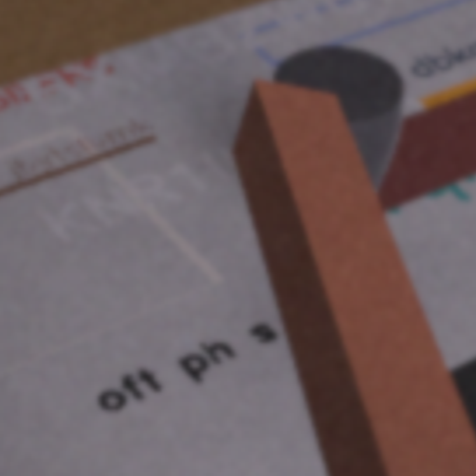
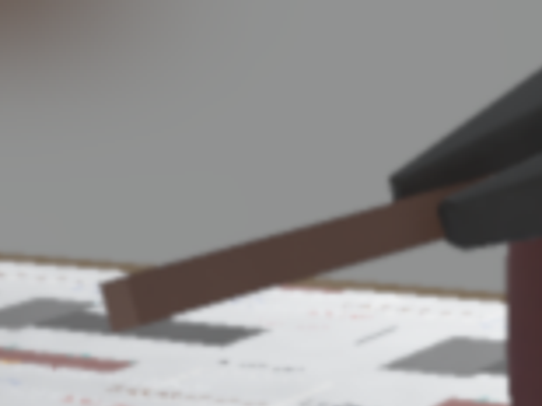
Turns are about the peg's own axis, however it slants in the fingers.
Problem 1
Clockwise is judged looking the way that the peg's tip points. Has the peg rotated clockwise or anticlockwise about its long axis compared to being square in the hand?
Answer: clockwise
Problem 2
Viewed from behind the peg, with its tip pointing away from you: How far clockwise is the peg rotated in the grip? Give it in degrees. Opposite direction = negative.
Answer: 22
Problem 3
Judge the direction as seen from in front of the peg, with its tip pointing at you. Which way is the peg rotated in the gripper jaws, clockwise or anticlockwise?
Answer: anticlockwise
